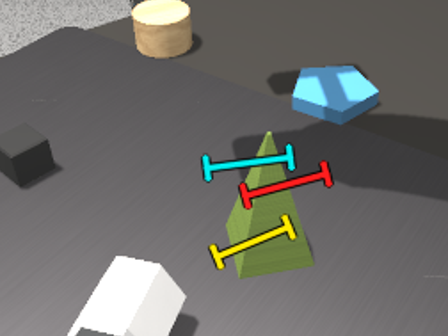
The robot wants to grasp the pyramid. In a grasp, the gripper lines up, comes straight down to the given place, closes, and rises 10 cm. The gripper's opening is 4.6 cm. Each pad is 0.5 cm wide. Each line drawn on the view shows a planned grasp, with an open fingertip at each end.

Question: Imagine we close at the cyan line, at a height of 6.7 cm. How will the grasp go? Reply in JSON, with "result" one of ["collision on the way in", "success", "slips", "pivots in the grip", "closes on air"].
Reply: {"result": "success"}
